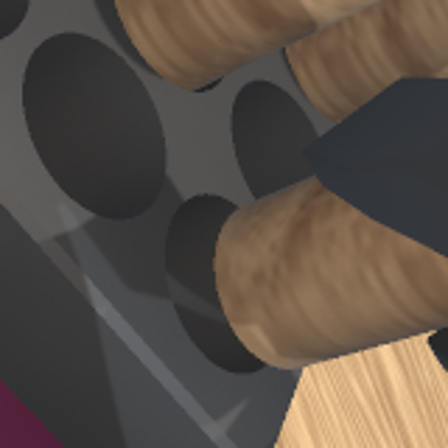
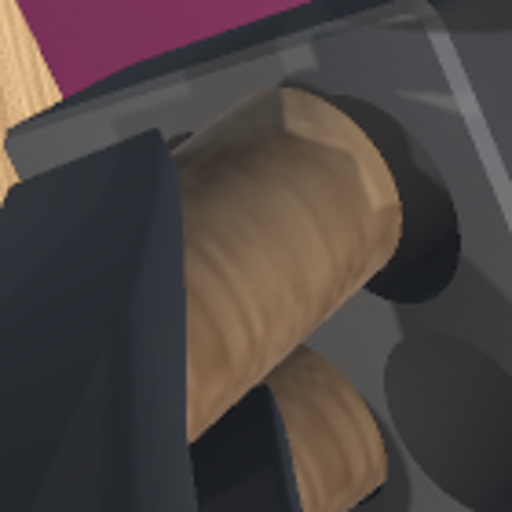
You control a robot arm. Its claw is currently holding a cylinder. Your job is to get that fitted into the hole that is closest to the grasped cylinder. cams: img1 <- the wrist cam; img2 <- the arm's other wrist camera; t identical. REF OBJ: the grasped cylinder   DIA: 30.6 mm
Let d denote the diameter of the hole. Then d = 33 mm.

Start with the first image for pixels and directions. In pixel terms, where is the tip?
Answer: x=270, y=287
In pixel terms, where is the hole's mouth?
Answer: x=228, y=282
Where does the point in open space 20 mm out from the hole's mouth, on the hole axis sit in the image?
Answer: x=320, y=251
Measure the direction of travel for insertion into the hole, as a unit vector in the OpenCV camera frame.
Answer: [-0.67, 0.31, 0.67]
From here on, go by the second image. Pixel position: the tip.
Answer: x=317, y=178
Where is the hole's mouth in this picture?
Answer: x=369, y=201
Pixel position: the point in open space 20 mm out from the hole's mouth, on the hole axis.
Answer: x=271, y=266
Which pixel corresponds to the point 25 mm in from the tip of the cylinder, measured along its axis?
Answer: x=205, y=271
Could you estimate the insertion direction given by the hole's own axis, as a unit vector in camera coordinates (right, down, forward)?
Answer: [0.75, -0.47, 0.46]
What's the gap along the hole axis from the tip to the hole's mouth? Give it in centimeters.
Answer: 0.41 cm
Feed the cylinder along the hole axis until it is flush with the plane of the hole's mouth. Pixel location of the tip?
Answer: x=337, y=166
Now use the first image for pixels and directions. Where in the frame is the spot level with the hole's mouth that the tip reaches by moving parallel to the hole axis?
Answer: x=253, y=292
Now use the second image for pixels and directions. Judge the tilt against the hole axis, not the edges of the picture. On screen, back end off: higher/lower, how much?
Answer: Lower, 6°
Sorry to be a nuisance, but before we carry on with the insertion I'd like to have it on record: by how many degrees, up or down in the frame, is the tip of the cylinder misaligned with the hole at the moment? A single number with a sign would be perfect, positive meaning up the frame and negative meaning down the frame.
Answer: +6°
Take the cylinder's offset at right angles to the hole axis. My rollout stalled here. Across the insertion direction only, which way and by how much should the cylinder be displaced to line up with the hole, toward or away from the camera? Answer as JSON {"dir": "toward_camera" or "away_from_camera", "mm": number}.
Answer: {"dir": "toward_camera", "mm": 1.9}
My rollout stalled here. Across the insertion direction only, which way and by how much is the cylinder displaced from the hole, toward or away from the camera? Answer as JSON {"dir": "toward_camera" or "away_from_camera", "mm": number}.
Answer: {"dir": "away_from_camera", "mm": 1.9}
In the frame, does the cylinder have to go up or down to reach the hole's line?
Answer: It has to go down in the frame.
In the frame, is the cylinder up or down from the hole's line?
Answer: It's up from the line in the frame.
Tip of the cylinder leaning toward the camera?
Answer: No
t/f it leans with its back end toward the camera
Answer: true
